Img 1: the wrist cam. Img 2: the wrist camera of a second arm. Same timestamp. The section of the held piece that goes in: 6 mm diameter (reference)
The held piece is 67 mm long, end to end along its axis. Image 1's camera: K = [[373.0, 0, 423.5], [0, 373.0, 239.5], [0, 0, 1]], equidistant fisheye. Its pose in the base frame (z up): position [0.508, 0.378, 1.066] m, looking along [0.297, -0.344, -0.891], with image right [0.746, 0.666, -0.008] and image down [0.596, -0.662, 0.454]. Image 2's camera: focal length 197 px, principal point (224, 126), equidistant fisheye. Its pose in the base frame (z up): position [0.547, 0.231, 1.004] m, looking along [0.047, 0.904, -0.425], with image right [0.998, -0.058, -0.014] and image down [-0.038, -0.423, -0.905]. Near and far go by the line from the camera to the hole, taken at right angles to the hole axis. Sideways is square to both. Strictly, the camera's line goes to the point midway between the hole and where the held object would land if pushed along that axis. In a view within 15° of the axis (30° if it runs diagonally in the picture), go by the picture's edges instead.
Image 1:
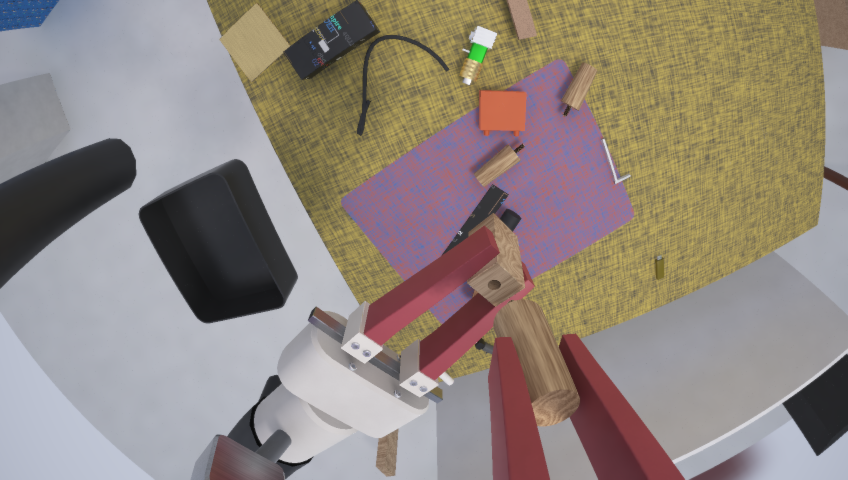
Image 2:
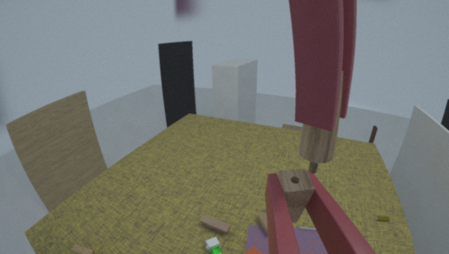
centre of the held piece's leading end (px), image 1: (511, 304)
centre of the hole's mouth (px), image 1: (494, 284)
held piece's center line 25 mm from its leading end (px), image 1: (524, 336)
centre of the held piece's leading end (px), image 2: (312, 171)
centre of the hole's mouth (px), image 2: (295, 180)
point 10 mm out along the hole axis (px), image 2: (298, 170)
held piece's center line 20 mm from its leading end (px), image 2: (317, 145)
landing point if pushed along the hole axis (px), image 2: (309, 177)
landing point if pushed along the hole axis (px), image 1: (511, 296)

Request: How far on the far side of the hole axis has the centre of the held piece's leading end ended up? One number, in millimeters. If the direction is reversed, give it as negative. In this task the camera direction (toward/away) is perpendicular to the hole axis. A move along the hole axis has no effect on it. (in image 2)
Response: 8

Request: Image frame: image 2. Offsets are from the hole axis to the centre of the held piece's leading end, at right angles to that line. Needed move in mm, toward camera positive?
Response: 8 mm

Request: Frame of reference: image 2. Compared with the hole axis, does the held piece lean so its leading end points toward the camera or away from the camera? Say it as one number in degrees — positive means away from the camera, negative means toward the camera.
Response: -10.5

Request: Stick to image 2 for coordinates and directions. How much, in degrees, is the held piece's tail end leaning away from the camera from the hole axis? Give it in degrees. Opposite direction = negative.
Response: 10.5

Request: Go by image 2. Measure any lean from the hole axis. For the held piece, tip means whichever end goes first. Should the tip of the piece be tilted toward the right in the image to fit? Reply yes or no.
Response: no

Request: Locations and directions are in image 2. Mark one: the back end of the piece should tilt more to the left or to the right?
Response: right

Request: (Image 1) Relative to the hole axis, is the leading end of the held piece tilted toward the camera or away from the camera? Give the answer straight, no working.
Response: away
